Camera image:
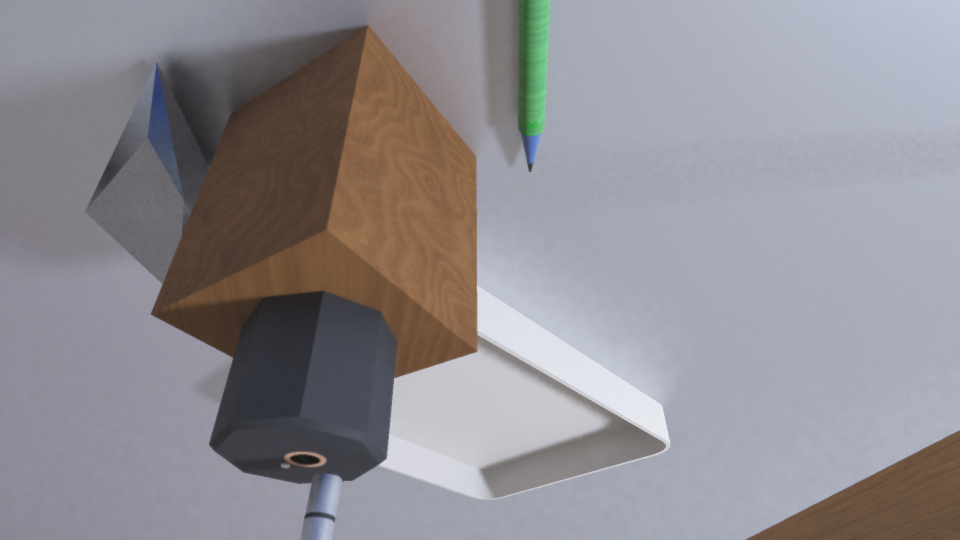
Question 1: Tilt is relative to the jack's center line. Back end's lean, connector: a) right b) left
b
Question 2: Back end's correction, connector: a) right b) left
a
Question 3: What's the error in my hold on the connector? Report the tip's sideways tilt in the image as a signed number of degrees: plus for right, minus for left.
2°
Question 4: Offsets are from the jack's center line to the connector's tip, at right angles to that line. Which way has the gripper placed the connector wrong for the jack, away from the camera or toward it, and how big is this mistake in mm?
Toward the camera, 1.5 mm.
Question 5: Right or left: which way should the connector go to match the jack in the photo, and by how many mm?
Left, 5.4 mm
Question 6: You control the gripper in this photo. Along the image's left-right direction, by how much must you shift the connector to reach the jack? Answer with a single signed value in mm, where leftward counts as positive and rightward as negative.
+5.4 mm
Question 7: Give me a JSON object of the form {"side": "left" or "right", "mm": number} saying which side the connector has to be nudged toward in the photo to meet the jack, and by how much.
{"side": "left", "mm": 5.4}
